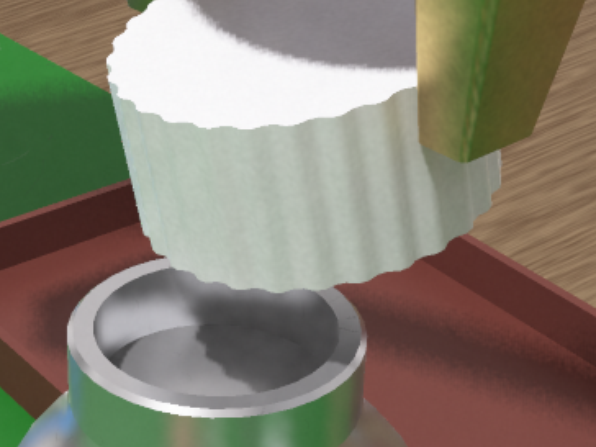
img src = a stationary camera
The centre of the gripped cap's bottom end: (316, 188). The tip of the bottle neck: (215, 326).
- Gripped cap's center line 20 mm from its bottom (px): (291, 39)
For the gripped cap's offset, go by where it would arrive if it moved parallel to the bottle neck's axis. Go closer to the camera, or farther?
Closer.
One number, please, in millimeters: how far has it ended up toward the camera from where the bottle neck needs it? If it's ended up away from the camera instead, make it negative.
-9.6 mm
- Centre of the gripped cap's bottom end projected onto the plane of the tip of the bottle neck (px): (311, 286)
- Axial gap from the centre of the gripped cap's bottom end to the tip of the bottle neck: 13.8 mm
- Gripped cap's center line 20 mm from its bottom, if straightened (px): (324, 32)
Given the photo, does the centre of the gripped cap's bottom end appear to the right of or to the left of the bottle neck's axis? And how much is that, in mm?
Right, 11.3 mm
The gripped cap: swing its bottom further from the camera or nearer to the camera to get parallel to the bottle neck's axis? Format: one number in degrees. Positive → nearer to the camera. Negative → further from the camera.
4
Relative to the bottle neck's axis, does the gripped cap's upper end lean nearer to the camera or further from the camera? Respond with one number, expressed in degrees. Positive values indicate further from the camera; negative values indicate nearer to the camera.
-4
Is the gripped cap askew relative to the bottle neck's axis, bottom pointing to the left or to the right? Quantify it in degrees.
Right, 10°
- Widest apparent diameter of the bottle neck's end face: 288 px
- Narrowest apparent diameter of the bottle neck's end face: 155 px
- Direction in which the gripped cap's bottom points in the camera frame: [0.26, 0.80, 0.53]
